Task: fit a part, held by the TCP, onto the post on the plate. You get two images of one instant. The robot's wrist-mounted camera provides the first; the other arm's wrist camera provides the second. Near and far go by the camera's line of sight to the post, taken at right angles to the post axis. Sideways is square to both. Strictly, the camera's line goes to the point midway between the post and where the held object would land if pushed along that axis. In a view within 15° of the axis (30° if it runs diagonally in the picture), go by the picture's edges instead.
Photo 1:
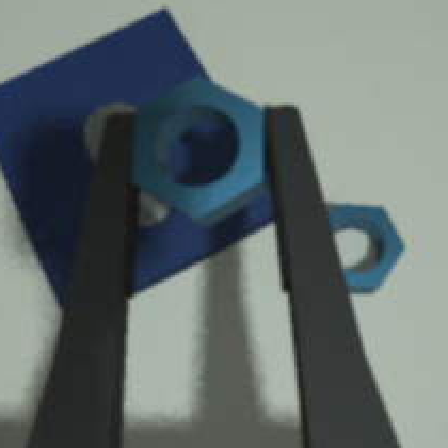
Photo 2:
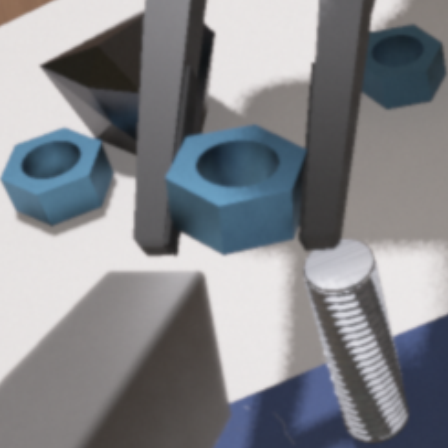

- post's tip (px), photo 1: (116, 132)
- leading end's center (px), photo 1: (207, 160)
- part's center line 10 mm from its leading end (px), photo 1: (200, 149)
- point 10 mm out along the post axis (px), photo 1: (109, 114)
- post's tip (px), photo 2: (338, 263)
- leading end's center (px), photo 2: (242, 213)
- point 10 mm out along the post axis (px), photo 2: (330, 231)
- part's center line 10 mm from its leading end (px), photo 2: (239, 176)
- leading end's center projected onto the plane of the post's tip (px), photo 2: (248, 233)
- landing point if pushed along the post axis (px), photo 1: (208, 170)

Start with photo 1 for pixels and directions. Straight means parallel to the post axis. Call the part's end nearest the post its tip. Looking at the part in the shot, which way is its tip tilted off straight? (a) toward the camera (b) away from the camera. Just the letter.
b

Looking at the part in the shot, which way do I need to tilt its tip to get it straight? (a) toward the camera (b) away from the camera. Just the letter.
a

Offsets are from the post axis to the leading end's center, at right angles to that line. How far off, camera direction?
14.7 mm too close to the camera.

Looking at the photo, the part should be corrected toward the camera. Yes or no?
No

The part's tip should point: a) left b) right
a

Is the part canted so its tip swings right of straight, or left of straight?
Right

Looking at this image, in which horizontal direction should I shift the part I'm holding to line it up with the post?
To the left.

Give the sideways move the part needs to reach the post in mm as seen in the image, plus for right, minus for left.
-18.2 mm

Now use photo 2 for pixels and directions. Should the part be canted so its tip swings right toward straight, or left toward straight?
Right
